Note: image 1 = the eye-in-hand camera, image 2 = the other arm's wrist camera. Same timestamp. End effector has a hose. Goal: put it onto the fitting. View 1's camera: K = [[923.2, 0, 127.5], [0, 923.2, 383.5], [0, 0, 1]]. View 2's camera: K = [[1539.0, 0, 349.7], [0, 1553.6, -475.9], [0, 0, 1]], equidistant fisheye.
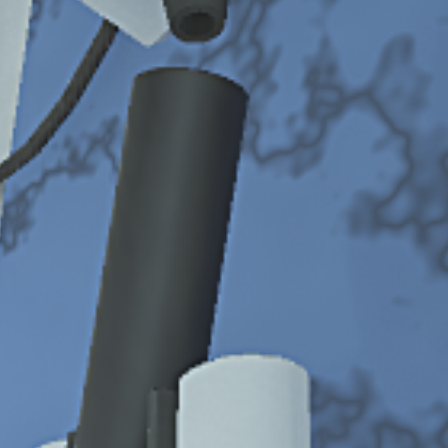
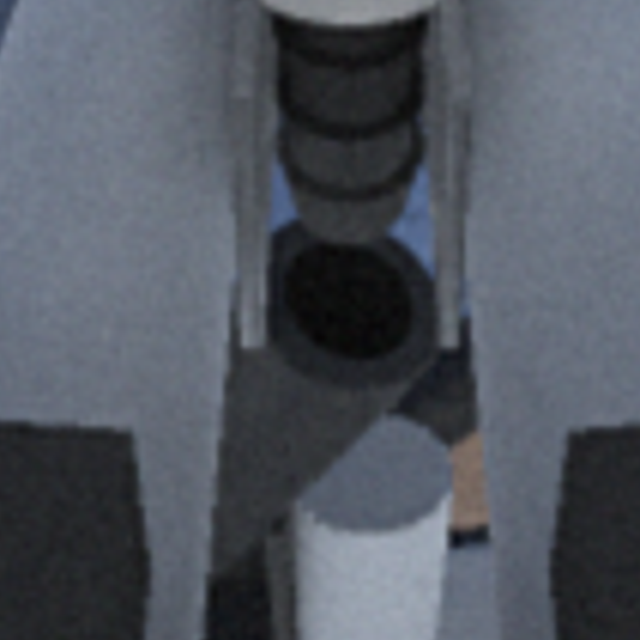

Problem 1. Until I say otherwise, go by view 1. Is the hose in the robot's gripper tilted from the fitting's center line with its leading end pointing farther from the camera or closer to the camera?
Closer
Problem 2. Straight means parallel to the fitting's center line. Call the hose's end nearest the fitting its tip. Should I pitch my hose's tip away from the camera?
Yes.
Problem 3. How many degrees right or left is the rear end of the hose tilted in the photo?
12.5° left.
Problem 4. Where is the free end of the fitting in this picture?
[197, 24]
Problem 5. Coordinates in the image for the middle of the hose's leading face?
[190, 88]
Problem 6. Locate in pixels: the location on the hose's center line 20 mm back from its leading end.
[163, 263]
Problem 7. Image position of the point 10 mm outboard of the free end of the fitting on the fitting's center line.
[202, 96]
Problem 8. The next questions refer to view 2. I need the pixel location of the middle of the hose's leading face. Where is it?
[349, 299]
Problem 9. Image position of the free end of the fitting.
[350, 197]
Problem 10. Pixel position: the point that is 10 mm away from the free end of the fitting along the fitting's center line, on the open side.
[350, 283]
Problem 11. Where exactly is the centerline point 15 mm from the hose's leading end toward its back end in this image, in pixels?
[272, 393]
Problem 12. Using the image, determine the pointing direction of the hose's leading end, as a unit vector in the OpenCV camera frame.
[0.36, -0.79, -0.49]
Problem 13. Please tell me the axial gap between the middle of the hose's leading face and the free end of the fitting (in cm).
0.95
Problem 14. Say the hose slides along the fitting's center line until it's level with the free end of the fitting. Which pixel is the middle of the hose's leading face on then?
[349, 219]
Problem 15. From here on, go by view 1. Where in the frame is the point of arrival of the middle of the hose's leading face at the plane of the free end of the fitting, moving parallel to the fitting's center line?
[186, 20]
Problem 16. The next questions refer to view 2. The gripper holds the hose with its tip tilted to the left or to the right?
The tip is tilted to the right.
